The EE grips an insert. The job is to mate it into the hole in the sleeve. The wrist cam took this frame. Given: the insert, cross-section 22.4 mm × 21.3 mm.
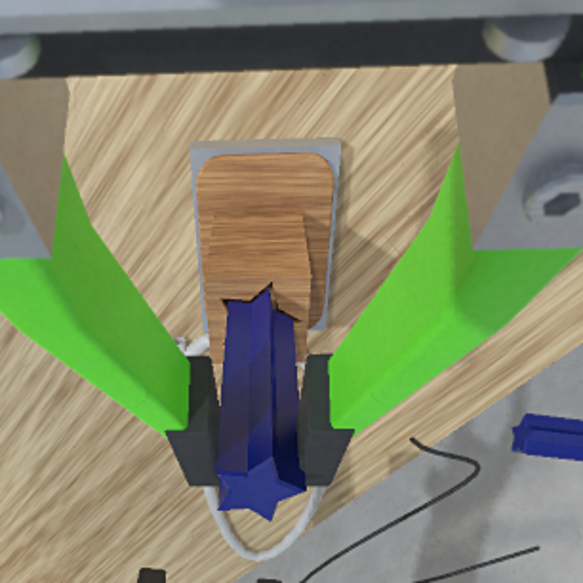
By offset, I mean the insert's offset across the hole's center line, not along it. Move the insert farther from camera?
Yes

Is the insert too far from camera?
No
